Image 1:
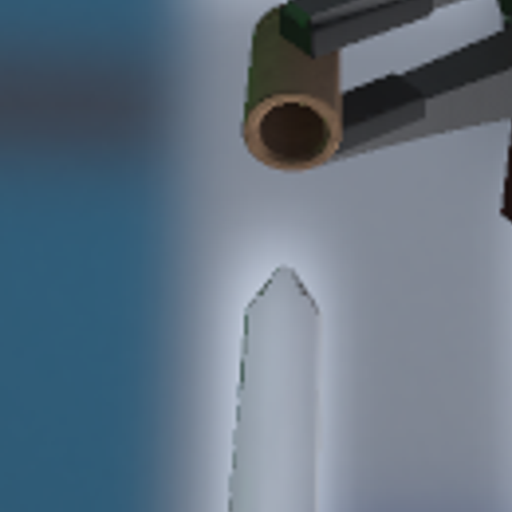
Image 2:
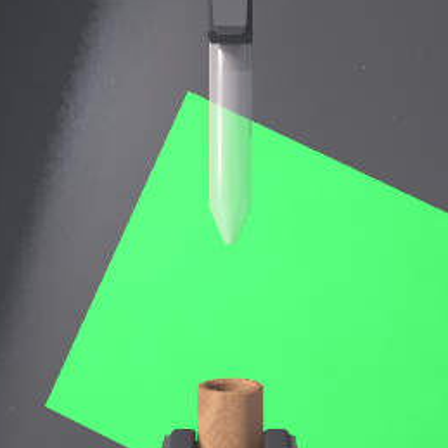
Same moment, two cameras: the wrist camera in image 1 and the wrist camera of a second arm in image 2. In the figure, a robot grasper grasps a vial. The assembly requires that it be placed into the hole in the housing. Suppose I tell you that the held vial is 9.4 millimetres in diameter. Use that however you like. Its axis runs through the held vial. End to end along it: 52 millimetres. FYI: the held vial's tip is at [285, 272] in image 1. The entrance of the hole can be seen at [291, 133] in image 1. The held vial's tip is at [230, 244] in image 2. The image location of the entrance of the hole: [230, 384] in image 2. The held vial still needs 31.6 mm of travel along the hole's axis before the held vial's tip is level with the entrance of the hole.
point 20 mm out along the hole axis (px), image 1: [287, 216]
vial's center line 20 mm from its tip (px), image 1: [279, 388]
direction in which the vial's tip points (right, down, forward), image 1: [0.01, -0.58, 0.81]
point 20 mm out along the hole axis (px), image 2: [230, 296]
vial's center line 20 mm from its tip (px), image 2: [230, 155]
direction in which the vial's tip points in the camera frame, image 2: [0.00, 1.00, 0.00]
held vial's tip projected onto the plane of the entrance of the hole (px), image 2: [230, 384]
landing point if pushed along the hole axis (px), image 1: [291, 133]
